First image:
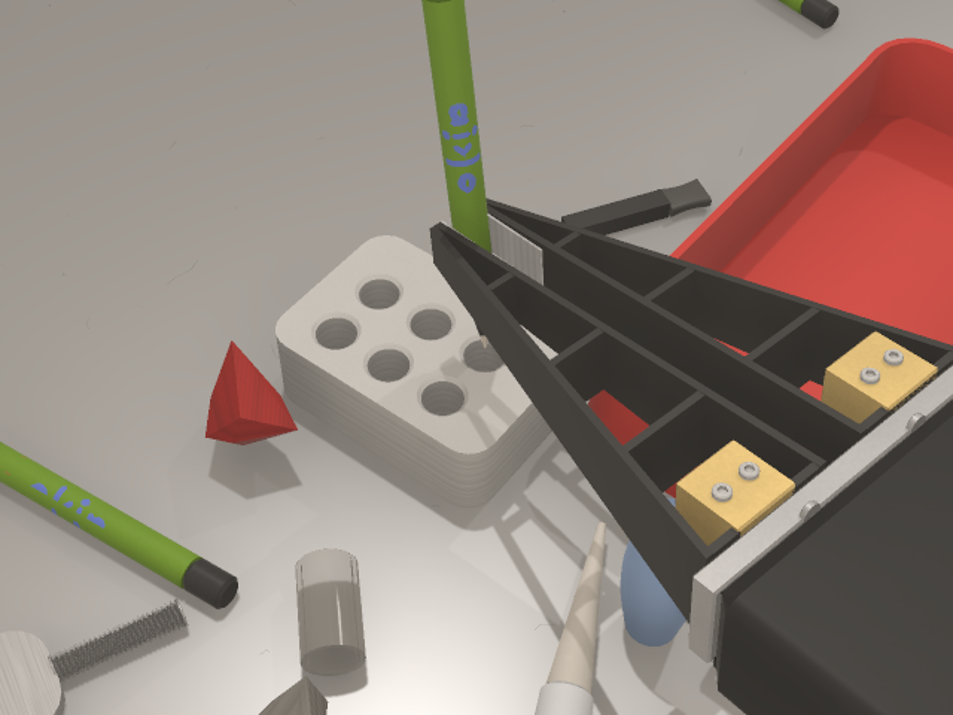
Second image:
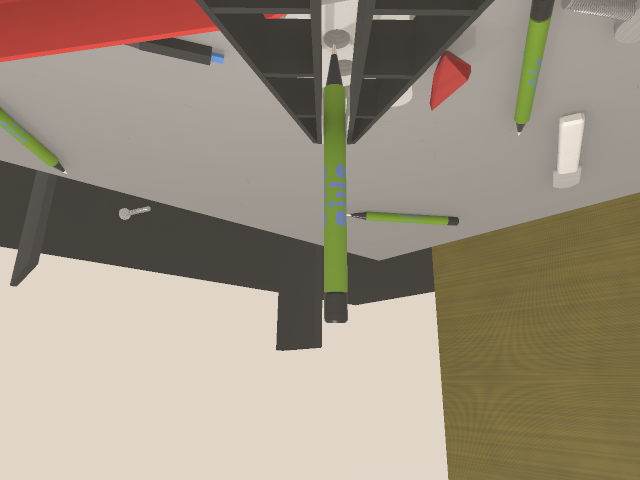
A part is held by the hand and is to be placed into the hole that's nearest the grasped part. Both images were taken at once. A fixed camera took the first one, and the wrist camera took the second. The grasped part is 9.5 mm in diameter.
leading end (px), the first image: (485, 346)
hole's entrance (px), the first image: (484, 353)
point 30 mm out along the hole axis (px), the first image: (486, 280)
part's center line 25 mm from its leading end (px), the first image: (477, 279)
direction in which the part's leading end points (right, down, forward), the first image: [0.09, 0.71, 0.69]
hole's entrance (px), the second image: (336, 41)
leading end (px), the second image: (334, 44)
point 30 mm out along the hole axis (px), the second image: (336, 98)
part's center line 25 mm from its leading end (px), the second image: (334, 96)
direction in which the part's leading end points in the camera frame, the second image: [0.00, -0.99, 0.16]
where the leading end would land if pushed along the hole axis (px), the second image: (334, 43)
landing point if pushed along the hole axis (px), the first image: (485, 348)

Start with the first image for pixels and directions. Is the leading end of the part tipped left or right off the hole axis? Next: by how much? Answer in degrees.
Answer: 6.3° right

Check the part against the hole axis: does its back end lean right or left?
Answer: left

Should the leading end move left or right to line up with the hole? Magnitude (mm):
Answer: 0 mm

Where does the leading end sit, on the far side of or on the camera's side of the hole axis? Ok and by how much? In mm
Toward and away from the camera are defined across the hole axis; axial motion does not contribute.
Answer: 2 mm to the far side

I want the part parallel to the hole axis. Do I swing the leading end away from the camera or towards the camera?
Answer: away

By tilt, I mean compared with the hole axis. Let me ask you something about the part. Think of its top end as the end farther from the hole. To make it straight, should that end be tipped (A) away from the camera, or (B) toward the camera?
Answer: B

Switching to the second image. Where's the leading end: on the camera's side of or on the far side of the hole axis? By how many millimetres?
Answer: 1 mm to the far side

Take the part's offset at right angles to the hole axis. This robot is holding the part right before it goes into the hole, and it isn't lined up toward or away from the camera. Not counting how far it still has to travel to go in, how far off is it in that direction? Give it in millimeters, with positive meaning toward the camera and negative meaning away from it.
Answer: -1 mm

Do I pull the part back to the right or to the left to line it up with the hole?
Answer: right

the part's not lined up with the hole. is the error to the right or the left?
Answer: to the left
